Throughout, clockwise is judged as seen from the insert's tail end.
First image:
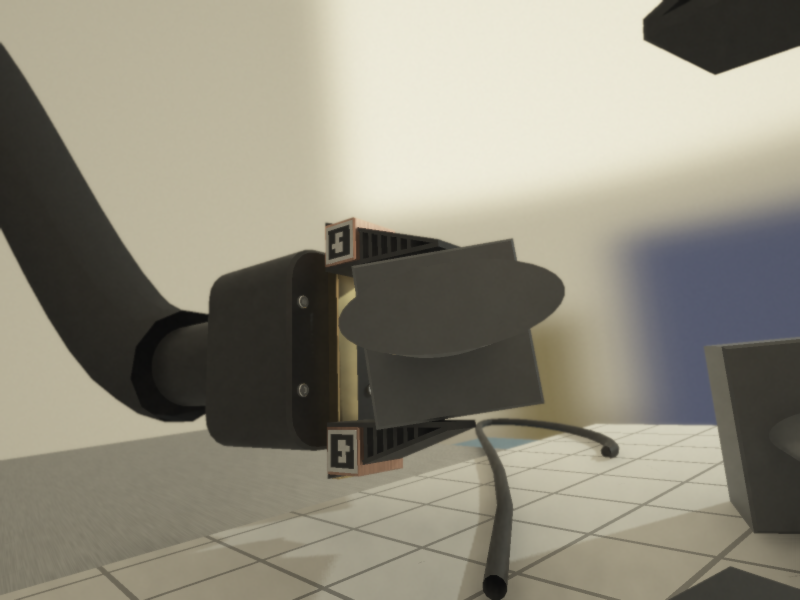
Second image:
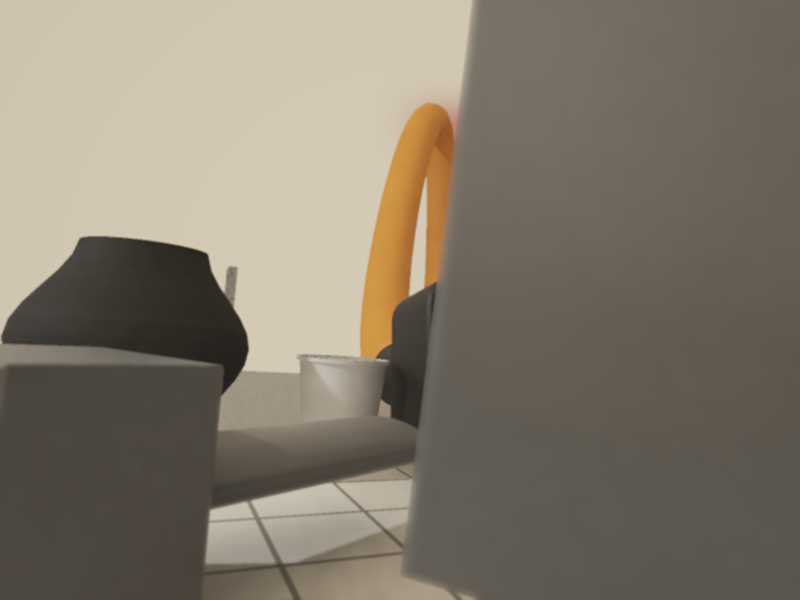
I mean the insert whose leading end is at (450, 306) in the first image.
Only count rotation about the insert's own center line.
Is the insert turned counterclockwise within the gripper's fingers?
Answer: No
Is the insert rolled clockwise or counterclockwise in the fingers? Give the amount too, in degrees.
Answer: Clockwise, 7°
